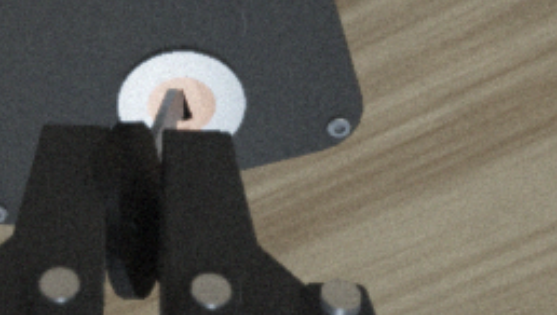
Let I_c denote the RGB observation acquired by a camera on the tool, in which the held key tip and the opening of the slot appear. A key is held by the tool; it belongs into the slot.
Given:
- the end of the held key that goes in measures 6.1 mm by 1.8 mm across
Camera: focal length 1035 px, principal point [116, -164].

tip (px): [178, 97]
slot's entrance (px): [181, 105]
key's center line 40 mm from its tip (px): [123, 232]
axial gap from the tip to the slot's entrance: 0.05 cm
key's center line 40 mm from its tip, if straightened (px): [190, 276]
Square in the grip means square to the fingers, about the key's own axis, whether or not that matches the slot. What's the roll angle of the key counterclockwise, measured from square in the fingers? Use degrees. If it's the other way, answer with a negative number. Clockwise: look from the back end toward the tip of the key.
11
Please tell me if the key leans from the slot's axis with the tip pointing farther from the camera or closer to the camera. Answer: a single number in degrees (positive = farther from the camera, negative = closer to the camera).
10
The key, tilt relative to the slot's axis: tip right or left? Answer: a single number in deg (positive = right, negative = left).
13
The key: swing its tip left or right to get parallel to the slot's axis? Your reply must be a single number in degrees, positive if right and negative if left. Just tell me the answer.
-13
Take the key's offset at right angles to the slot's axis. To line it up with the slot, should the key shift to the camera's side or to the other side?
the other side
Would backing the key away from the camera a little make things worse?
No
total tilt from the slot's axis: 16°
